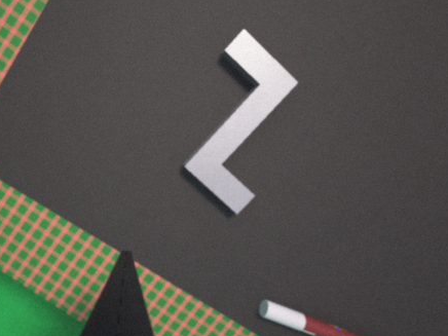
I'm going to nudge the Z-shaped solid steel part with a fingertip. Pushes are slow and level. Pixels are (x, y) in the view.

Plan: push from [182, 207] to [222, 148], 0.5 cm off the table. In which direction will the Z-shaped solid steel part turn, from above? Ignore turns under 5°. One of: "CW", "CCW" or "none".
none
